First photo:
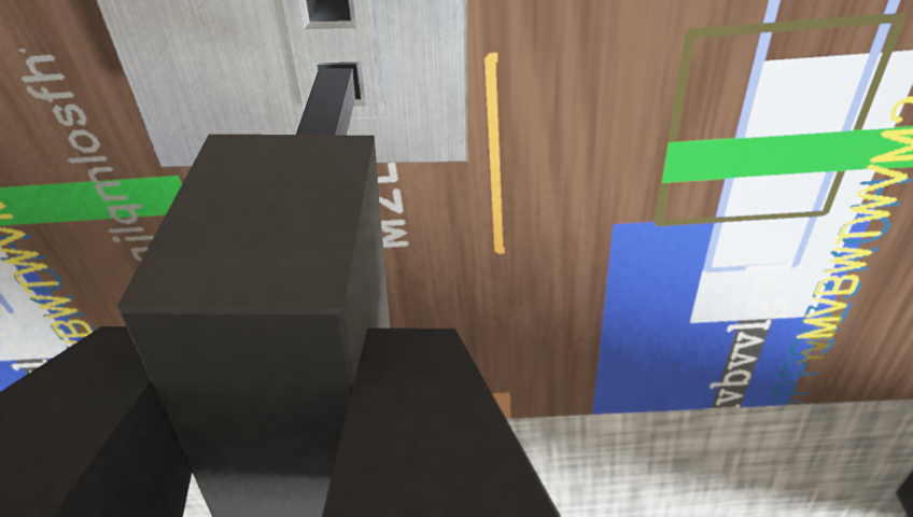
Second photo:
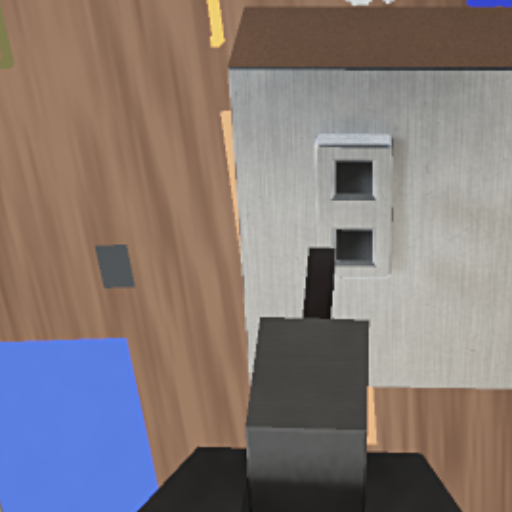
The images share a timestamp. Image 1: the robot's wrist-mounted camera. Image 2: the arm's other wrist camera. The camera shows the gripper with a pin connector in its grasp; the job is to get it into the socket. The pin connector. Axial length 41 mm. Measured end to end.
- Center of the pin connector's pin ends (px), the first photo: (342,132)
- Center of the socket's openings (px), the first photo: (333,45)
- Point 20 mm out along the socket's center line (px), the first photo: (311,125)
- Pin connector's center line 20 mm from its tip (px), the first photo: (315,243)
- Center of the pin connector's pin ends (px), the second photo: (321,293)
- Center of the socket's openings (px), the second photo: (353,214)
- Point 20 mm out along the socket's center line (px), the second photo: (349,286)
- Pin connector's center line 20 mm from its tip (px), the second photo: (315,388)
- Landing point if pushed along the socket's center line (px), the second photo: (328,215)
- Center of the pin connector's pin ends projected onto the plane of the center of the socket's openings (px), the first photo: (360,44)
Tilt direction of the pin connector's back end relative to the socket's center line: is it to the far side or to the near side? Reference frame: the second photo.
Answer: Far side
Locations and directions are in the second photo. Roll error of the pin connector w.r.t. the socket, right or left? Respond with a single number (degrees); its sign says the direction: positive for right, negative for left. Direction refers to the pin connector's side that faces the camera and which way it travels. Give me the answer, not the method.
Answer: 1.5
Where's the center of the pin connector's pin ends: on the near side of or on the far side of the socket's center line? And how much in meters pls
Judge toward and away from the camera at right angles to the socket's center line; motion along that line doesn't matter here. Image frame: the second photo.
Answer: 0.000 m
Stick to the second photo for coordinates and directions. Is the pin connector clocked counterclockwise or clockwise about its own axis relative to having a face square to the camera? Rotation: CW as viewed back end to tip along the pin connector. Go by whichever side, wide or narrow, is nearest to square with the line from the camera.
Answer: Counterclockwise
